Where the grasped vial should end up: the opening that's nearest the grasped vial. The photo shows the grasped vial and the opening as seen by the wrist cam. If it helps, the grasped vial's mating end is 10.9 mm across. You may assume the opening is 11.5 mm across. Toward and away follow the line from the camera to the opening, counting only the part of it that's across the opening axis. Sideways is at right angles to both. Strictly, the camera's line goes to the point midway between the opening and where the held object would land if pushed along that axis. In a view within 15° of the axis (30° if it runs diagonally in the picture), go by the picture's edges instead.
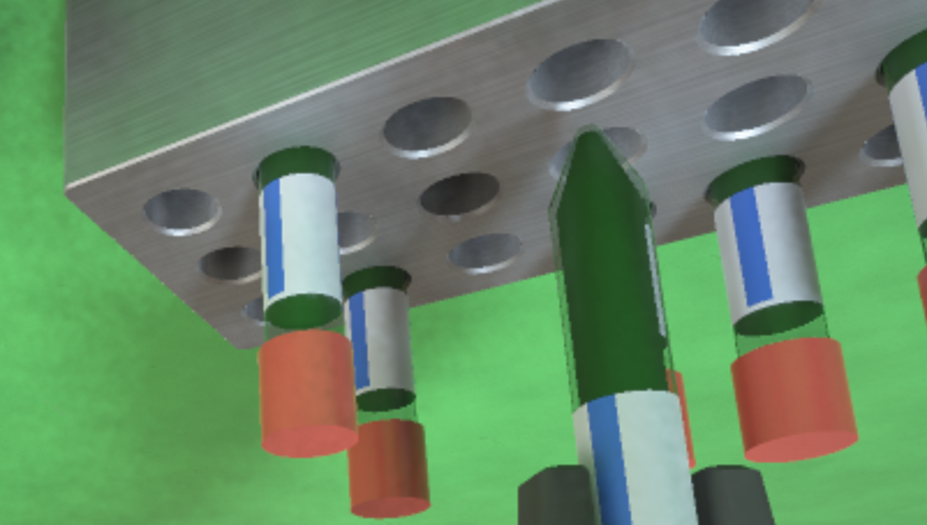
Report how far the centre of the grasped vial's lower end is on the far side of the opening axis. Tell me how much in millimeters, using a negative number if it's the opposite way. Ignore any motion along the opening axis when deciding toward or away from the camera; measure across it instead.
-0.1
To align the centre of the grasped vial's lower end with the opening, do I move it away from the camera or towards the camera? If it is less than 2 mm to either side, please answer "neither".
neither
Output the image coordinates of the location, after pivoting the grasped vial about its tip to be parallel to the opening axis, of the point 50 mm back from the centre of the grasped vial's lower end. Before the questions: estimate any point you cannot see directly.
x=638, y=514
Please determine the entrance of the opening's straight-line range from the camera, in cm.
15.1 cm
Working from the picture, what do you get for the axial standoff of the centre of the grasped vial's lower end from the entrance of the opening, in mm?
8.1 mm
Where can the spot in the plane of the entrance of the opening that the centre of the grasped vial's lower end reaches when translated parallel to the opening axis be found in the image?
x=580, y=76
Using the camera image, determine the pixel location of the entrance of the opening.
x=579, y=76
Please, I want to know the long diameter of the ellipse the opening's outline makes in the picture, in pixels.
105 px
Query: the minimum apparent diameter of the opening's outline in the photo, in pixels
55 px
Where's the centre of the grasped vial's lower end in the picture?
x=587, y=131
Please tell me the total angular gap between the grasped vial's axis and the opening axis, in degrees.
0.1°
